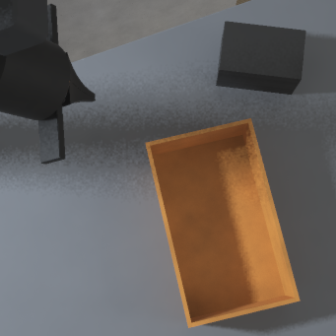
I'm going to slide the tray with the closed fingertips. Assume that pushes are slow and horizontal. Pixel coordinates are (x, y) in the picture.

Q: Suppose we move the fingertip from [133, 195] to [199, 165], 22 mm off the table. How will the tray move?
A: It slides, and turns clockwise by about 25° (seen from above).
